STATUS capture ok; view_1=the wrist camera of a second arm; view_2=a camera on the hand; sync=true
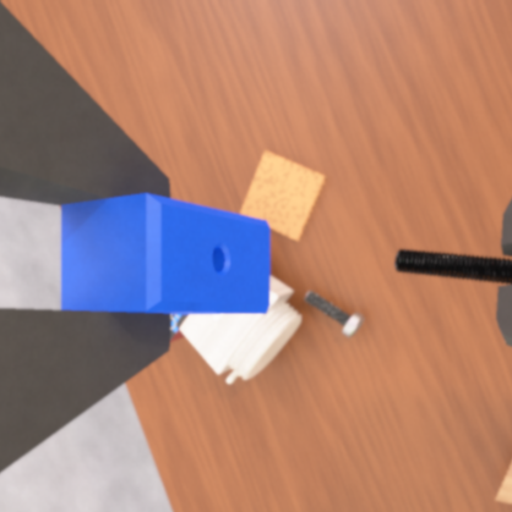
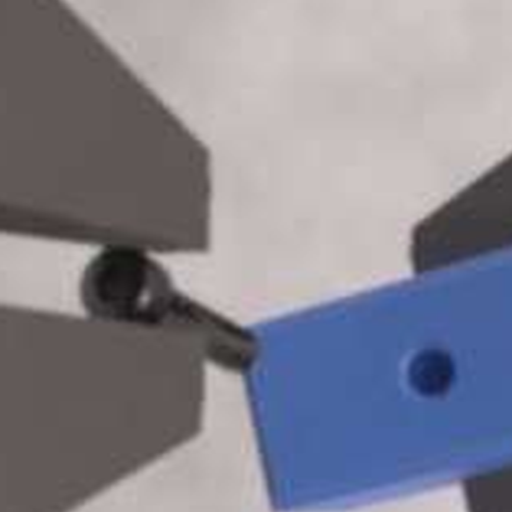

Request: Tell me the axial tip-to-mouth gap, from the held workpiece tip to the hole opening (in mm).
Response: 23.3

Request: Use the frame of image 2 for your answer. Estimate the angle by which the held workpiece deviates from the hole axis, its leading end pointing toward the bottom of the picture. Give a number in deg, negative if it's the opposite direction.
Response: 9

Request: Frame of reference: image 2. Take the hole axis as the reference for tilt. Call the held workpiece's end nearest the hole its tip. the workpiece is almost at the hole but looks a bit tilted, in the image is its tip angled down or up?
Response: its tip is angled down.

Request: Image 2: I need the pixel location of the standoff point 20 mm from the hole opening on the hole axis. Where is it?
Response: (320, 356)

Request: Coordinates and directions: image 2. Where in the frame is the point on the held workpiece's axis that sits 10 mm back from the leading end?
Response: (170, 314)

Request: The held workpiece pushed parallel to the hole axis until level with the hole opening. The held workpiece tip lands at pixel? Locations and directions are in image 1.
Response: (236, 269)

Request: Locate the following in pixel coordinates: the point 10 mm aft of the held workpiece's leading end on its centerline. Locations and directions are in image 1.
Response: (483, 268)

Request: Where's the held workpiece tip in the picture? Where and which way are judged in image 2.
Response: (239, 352)

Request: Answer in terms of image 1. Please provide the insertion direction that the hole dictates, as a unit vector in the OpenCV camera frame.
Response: [-0.79, 0.00, 0.61]

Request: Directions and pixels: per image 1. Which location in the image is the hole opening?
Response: (221, 259)

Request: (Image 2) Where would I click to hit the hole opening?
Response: (427, 372)

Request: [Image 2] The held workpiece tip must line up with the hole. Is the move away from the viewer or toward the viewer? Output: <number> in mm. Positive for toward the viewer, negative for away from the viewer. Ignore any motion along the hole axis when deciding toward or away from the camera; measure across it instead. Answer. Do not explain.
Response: 4.1

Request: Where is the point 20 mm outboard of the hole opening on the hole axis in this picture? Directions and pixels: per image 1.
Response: (361, 250)

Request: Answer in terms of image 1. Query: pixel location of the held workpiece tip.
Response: (399, 260)

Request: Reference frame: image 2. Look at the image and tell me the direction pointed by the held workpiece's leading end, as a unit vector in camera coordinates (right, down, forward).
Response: [0.46, 0.17, 0.87]

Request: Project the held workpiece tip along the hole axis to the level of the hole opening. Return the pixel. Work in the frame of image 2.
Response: (373, 371)
